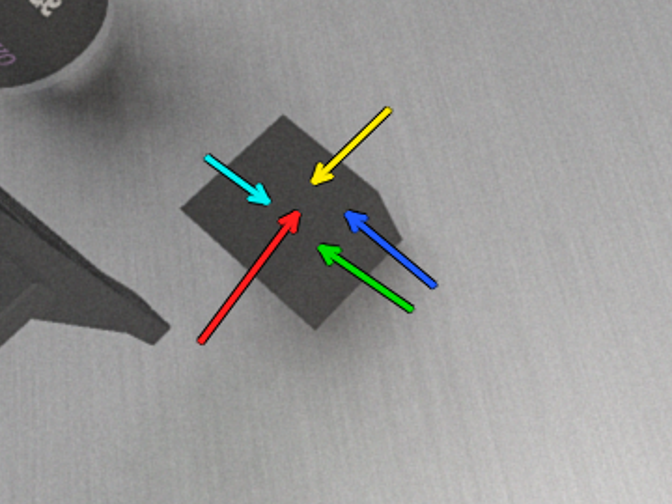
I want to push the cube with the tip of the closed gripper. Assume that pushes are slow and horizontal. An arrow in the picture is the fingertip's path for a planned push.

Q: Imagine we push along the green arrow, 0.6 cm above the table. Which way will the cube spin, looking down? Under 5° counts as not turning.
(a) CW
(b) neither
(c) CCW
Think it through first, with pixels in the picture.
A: The push goes from [410, 309] to [321, 247].
In the picture, it goes mostly left.
The center of mass is at [299, 225]. Projected to the push's height, it's at [312, 241].
The push's line passes through the center of mass.
Pushing left, through the center of mass, slides it with almost no turn.
Answer: b
